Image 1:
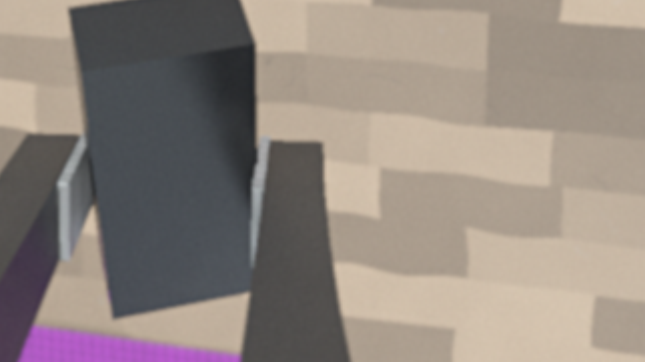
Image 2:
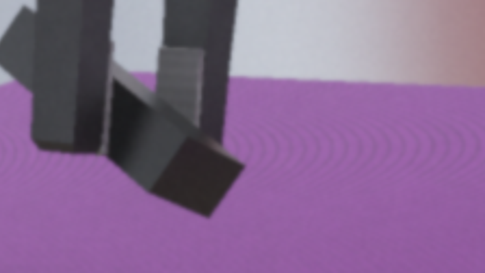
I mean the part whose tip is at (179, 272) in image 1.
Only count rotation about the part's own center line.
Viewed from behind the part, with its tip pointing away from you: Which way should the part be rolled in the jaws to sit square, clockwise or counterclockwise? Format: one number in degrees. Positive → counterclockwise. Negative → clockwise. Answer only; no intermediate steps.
-16
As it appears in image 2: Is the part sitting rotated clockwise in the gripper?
yes
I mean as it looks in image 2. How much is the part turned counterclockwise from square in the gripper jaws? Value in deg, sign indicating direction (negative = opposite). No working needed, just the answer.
-16
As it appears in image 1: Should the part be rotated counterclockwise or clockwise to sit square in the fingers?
clockwise
